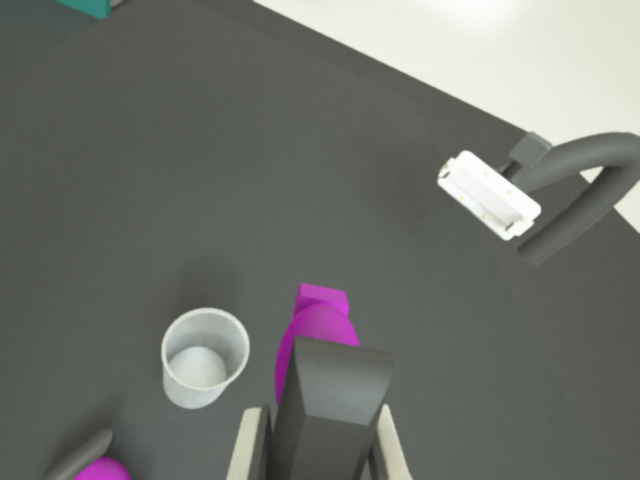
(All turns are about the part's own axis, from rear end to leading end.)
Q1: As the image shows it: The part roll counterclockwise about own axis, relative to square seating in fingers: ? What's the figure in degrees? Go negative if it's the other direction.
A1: -14
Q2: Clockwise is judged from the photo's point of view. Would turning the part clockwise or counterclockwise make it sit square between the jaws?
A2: counterclockwise
